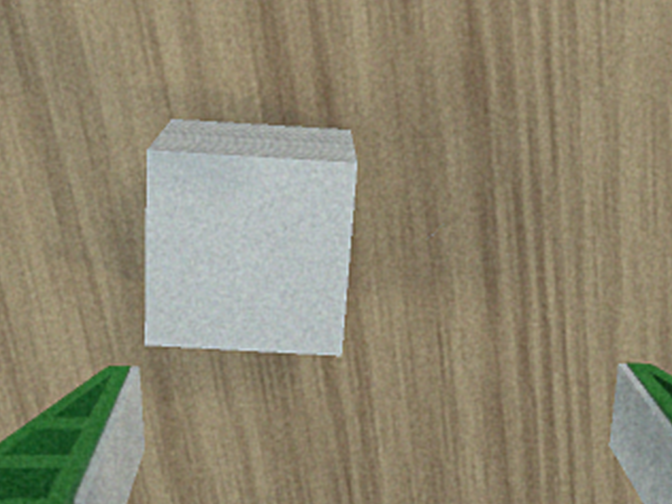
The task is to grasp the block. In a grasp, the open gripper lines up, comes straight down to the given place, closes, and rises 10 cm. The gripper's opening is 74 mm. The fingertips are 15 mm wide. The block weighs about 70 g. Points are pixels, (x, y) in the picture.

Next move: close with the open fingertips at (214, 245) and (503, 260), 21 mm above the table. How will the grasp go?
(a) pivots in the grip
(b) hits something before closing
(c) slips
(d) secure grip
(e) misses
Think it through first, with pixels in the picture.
Way in: a finger hits the block at (207, 234).
Answer: b
